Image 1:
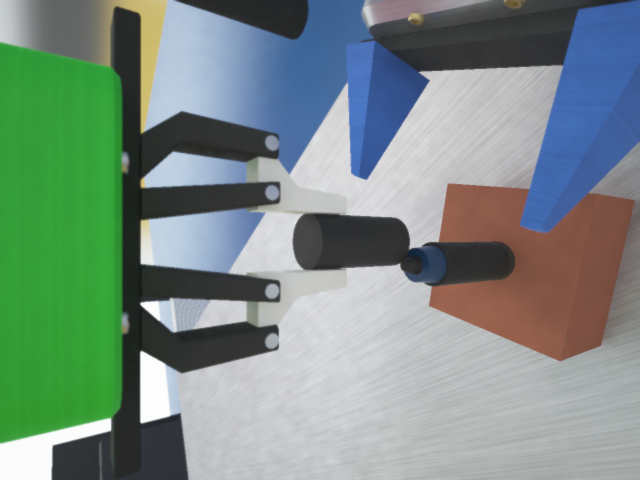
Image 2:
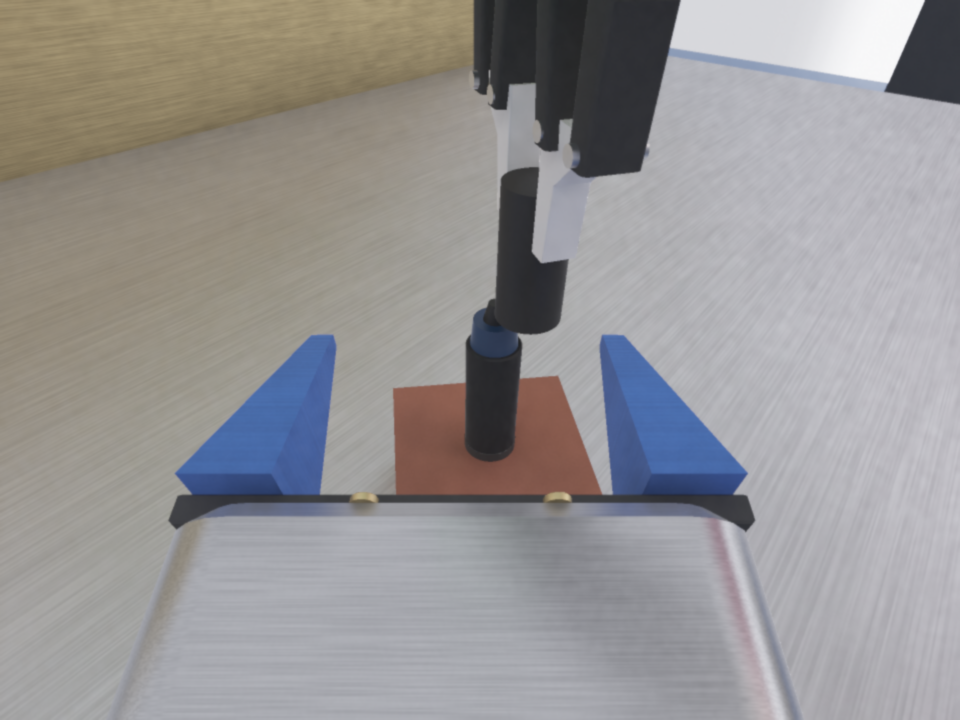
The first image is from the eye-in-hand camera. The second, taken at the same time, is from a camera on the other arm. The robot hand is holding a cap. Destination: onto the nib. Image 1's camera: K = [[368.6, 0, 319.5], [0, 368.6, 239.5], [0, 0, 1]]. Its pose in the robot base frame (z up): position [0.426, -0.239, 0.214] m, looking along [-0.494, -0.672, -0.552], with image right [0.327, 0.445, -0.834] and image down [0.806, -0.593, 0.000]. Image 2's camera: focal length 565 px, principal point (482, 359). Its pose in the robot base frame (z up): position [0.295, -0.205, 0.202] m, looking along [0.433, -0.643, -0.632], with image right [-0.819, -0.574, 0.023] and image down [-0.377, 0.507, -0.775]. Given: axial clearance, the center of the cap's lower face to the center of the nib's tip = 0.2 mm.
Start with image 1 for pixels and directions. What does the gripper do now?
Move the cap 10 mm down in the image and 6 mm closer to the camera. Then guide it straight on.
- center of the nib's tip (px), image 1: (404, 265)
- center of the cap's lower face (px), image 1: (392, 241)
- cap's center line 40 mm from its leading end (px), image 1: (308, 241)
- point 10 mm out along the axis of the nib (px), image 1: (385, 266)
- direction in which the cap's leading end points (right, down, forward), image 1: [0.83, 0.00, 0.55]
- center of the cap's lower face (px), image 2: (527, 315)
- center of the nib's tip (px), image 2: (496, 302)
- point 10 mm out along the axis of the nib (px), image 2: (497, 274)
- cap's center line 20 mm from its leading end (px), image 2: (532, 255)
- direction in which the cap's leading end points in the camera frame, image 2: [-0.02, 0.77, 0.63]
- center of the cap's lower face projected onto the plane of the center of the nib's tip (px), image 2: (527, 316)
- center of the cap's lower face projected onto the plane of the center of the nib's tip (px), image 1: (392, 241)

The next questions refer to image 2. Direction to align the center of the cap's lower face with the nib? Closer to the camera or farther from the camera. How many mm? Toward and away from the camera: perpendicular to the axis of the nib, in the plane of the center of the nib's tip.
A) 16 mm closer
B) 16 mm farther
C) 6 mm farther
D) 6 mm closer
C

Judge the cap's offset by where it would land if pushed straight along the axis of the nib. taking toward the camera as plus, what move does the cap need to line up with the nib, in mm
-6 mm
